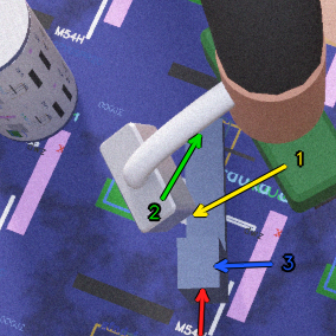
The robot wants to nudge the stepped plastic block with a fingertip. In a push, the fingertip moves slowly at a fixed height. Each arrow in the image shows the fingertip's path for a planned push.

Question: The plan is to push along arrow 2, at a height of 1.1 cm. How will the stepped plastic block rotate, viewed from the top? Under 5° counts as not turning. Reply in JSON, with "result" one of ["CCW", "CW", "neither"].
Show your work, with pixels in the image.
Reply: The push goes from (162, 198) to (199, 136).
In the image, it goes mostly up.
The center of mass is at (204, 233).
The push's line passes left of the center of mass.
Pushing up, left of the center of mass, turns it clockwise.
Answer: {"result": "CW"}
